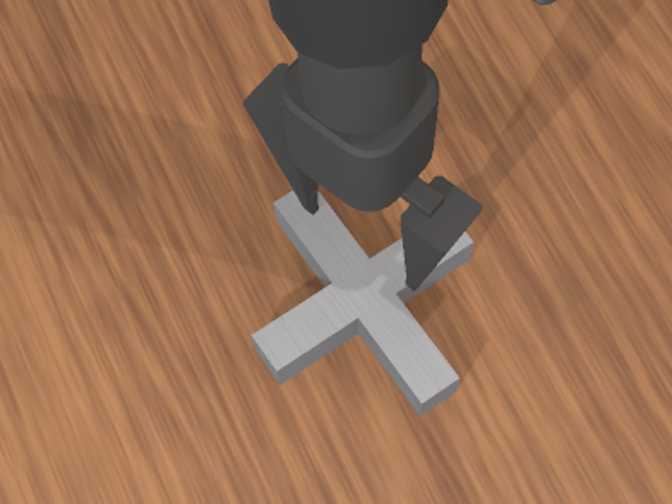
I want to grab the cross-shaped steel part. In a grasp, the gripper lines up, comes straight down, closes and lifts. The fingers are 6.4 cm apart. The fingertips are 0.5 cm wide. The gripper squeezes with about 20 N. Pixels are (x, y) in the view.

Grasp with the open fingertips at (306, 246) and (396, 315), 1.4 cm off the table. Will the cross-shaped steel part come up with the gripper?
No.
